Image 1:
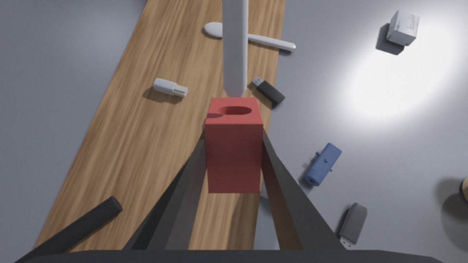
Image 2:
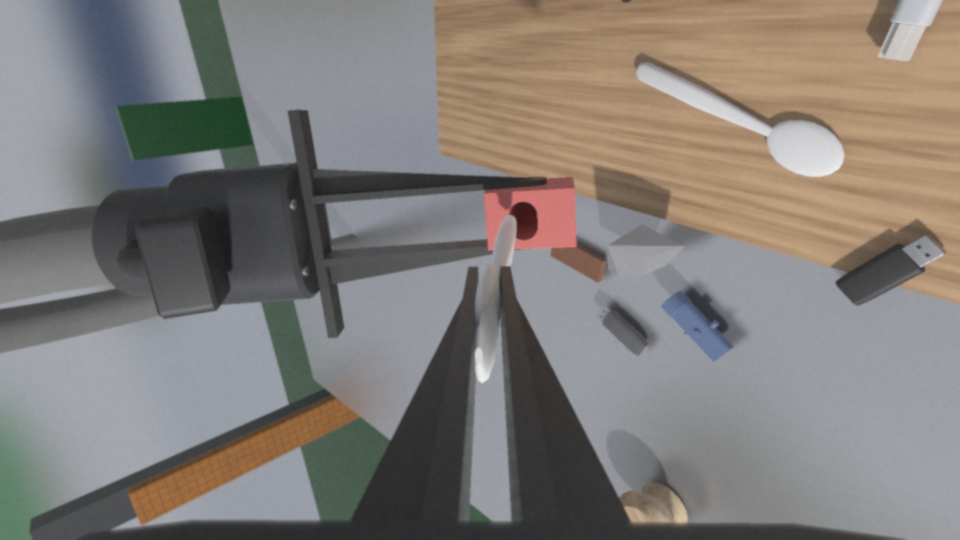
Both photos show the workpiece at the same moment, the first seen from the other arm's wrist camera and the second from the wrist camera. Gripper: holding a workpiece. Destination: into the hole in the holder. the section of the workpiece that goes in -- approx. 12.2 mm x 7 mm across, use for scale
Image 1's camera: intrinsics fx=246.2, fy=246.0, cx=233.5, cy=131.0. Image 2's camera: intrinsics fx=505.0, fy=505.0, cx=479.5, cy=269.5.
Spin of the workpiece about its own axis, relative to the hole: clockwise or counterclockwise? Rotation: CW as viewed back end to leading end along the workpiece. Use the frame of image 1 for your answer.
Clockwise

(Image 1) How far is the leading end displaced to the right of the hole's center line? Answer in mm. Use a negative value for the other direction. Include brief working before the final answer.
Leading end at x=234, y=96, hole at x=234, y=110
Gap along the axis ≈ 10.0 mm
Pushed straight in, it lands at x=234, y=114
Its miss has a component of 0.1 px right
Scale that way ≈ 1.8 px/mm
Offset = 0.1 / 1.8 = 0.1 mm
=> 0.1

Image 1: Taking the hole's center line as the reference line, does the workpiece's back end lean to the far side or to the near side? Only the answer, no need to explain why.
Far side

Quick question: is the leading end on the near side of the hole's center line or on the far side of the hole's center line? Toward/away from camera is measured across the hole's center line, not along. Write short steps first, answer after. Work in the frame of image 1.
Image 1: leading end at x=234, y=96, hole at x=234, y=110
Image 2: leading end at x=509, y=226, hole at x=523, y=221
Let g be the gap along the axis, d the offset away from image 1's camera, and s the offset to the right in image 1
s ≈ 0.0 mm
In image 1 it looks 7.3 mm out along the axis: 0.94 g + 0.34 d = 7.3
In image 2 it looks -5.5 mm across the axis (right is positive): 0.92 d + 0.39 s = -5.5
Solving: g = 9.9 mm, d = -6.0 mm
=> Near side
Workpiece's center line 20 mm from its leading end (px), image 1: x=234, y=57
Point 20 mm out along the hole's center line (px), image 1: x=234, y=75
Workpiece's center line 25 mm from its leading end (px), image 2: x=506, y=237
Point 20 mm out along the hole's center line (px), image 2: x=520, y=229
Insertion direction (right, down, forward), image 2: [0.16, -0.29, 0.94]
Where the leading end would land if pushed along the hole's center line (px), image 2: x=511, y=221
